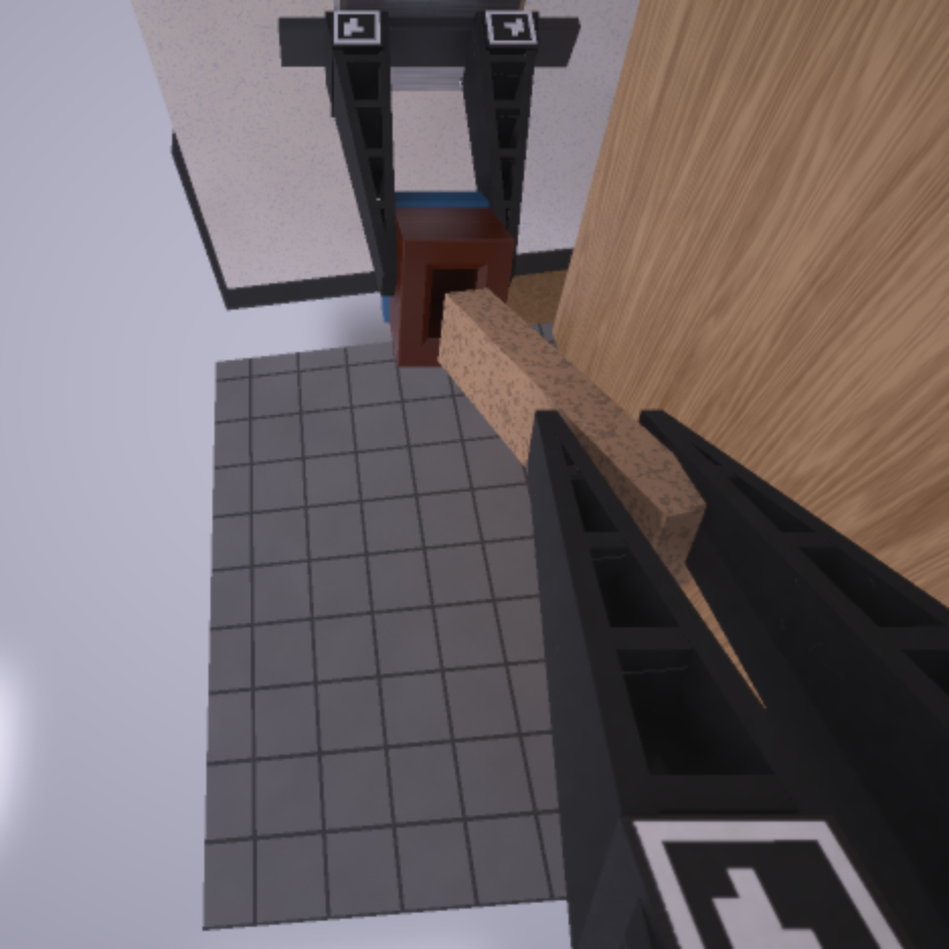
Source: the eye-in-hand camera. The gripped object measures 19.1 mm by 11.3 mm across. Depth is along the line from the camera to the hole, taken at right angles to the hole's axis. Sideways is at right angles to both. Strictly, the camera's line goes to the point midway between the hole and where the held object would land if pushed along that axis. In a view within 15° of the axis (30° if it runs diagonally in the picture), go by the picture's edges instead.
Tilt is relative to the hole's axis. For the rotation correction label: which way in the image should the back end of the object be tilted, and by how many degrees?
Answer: Left, 13°

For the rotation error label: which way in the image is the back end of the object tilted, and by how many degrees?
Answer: Right, 13°

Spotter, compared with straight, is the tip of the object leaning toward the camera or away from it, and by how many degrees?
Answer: Toward the camera, 12°

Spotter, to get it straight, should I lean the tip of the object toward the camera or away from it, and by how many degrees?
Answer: Away from the camera, 12°

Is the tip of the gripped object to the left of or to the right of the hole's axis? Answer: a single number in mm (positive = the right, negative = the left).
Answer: 0.1

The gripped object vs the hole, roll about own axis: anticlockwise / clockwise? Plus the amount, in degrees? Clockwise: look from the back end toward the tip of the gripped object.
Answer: 0 degrees

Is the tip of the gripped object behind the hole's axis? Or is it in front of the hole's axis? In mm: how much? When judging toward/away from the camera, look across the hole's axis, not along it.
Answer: 0.1 mm behind

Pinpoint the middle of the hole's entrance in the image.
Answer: (453, 306)

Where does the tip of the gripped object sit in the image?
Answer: (461, 324)

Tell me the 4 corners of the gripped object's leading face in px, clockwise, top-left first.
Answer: (446, 294), (484, 289), (475, 353), (439, 358)

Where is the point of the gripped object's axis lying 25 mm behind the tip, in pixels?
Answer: (509, 375)

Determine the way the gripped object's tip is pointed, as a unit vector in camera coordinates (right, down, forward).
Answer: [-0.29, -0.53, 0.80]

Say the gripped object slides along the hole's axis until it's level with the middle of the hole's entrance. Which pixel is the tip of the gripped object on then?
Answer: (454, 306)

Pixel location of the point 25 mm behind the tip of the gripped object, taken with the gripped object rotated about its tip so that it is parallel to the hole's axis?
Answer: (479, 368)
